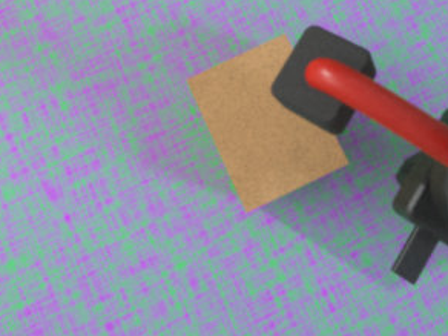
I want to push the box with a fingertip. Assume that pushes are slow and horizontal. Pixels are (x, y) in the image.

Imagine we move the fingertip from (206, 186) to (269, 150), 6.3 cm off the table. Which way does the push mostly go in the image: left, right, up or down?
right

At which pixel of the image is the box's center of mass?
(265, 123)

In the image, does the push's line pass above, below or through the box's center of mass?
Below it

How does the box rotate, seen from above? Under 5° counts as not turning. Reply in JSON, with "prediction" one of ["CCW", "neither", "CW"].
{"prediction": "CCW"}
